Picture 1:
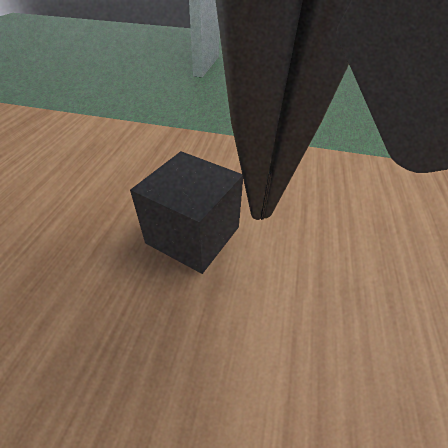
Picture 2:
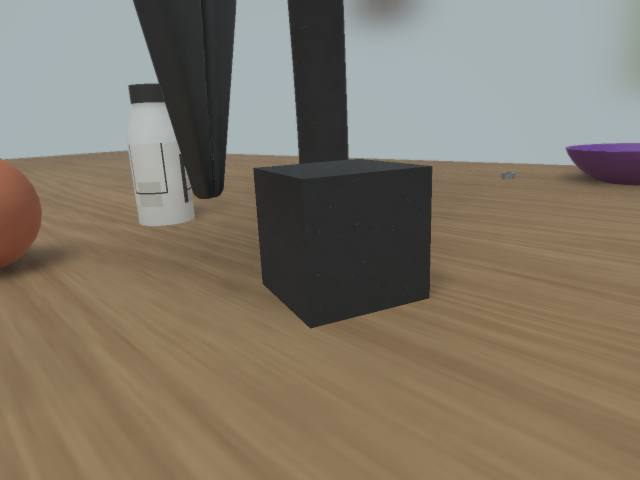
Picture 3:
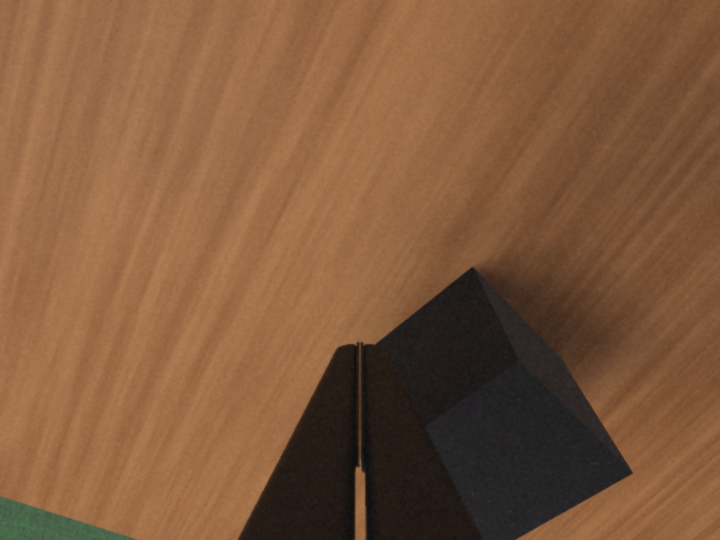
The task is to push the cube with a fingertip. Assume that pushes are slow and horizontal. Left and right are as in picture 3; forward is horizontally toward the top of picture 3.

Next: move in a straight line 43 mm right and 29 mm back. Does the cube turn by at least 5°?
Yes
